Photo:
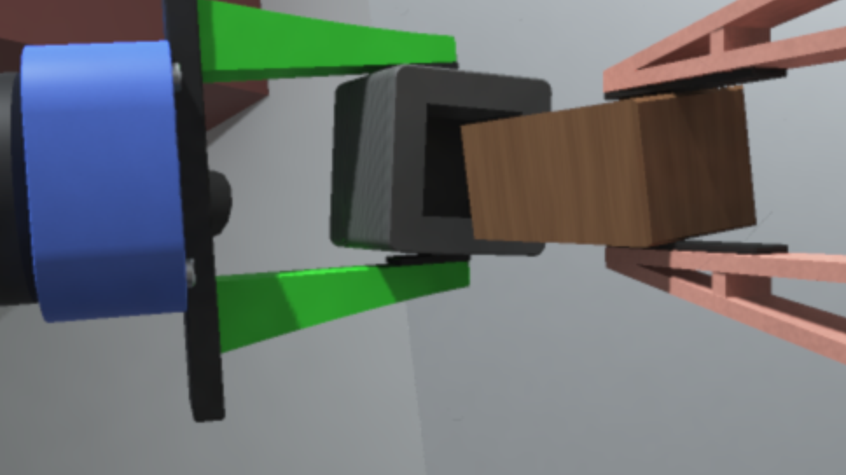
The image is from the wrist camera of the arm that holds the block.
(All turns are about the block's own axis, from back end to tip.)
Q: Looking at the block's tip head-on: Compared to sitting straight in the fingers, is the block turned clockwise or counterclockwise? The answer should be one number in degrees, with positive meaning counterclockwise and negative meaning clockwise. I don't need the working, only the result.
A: -7

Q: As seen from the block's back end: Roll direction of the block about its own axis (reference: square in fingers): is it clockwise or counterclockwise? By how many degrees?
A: 7 deg counterclockwise

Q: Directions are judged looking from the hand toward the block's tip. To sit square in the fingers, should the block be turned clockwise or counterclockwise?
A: clockwise
